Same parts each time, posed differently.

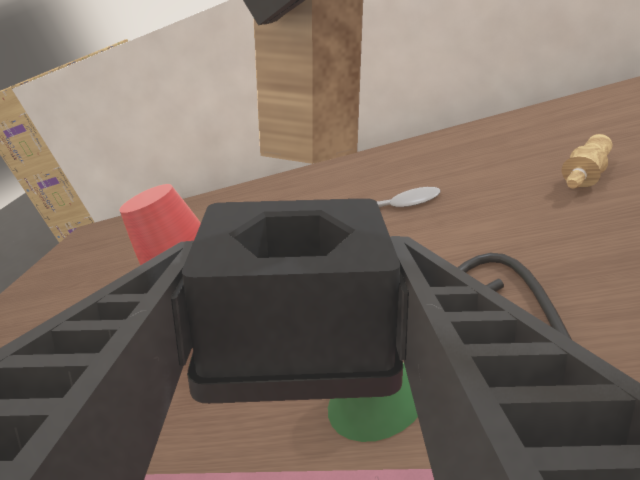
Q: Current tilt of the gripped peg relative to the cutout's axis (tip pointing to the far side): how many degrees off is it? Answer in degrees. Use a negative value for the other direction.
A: +3

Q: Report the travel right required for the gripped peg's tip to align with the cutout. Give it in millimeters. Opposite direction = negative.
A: -3.0

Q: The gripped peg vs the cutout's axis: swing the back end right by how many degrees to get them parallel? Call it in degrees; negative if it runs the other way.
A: -1

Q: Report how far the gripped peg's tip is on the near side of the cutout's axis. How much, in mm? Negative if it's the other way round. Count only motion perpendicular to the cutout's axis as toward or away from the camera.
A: -0.5
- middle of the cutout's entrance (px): [292, 231]

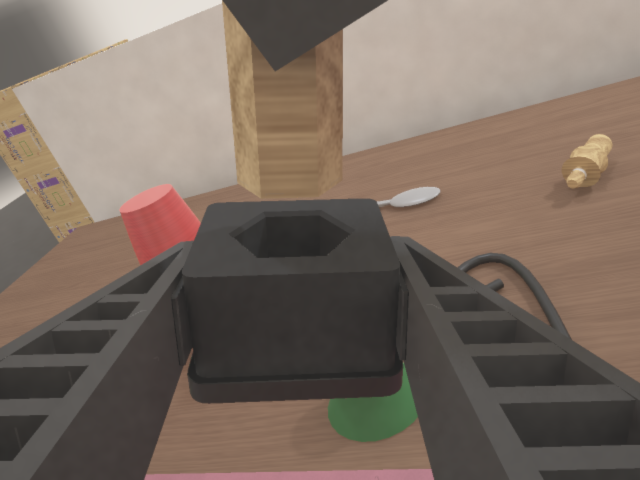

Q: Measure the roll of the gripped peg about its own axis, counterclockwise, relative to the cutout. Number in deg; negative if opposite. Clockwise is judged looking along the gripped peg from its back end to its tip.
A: 0

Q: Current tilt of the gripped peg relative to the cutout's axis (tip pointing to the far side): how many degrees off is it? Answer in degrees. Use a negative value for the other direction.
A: 0

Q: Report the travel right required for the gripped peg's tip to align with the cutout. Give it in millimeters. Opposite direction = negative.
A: 0.0

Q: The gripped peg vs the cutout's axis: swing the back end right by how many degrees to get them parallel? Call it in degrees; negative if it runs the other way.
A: 0

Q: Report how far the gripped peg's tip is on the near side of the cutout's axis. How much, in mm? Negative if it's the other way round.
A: 0.0
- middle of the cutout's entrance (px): [292, 231]
